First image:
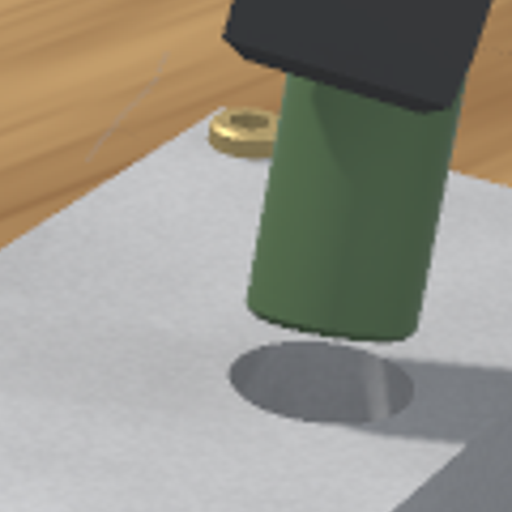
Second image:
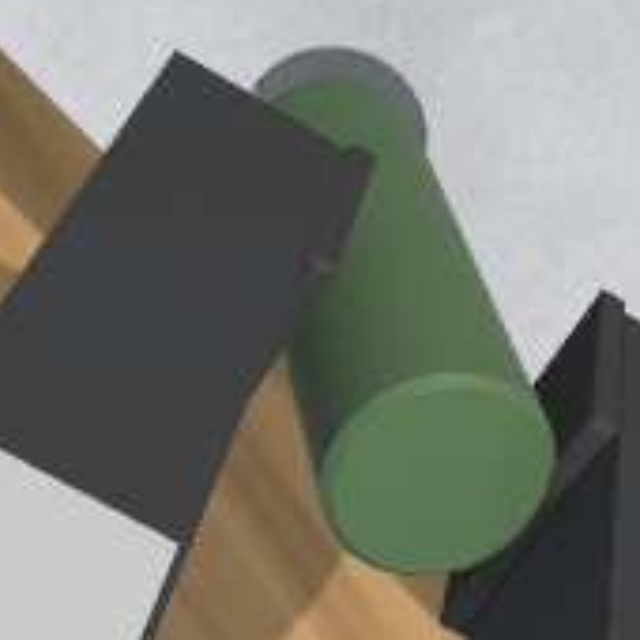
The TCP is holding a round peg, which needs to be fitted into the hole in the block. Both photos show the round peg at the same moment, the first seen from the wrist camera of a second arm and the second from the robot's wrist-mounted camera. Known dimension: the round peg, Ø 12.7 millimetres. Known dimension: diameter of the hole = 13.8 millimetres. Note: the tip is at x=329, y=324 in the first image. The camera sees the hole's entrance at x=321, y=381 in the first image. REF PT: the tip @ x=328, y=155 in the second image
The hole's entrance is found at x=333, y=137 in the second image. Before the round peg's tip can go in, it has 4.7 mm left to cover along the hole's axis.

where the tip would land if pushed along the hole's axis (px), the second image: x=333, y=138
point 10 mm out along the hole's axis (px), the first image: x=338, y=258

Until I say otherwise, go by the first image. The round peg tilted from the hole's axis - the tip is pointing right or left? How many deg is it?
3° left

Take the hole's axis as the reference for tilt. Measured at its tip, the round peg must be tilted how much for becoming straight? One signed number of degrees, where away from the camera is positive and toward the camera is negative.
+16°

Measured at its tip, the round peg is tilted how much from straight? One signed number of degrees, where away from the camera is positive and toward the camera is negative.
-16°
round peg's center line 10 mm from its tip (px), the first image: x=354, y=189
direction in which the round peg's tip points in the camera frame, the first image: [-0.13, 0.94, 0.31]
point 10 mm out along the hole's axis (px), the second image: x=320, y=176
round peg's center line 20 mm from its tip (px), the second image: x=375, y=289
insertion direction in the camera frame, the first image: [-0.03, 0.84, 0.55]
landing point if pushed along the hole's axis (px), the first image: x=321, y=381

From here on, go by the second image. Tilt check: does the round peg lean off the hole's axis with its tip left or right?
left

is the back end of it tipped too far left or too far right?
right
